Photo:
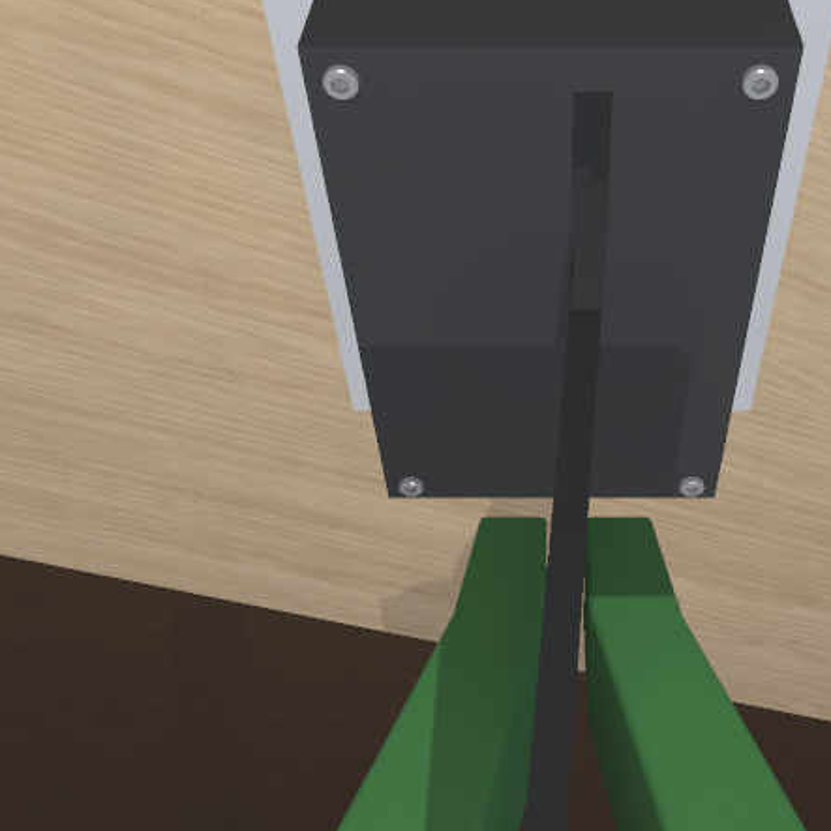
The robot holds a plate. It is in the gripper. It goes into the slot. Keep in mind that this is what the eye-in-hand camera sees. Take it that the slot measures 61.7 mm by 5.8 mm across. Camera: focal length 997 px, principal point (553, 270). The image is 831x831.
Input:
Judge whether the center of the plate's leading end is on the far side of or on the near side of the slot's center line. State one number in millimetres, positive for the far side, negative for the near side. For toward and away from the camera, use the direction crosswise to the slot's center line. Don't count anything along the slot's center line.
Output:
-2
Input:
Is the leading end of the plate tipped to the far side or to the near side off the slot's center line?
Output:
near side
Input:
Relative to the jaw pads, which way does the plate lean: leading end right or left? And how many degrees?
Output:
right, 5 degrees
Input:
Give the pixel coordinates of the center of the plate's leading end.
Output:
(591, 288)
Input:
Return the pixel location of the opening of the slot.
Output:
(587, 248)
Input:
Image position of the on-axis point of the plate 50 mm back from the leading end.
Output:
(565, 620)
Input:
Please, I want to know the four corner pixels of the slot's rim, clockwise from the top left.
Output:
(573, 91), (612, 91), (599, 368), (568, 368)
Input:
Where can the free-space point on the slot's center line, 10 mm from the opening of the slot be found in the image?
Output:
(589, 290)
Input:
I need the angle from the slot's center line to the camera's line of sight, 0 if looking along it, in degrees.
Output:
43 degrees
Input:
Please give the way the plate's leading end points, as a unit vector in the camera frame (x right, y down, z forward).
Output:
[0.09, -0.87, 0.49]
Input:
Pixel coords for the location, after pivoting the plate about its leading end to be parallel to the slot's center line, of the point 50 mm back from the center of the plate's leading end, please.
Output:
(602, 581)
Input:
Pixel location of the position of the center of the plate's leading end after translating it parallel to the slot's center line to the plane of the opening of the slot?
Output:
(589, 237)
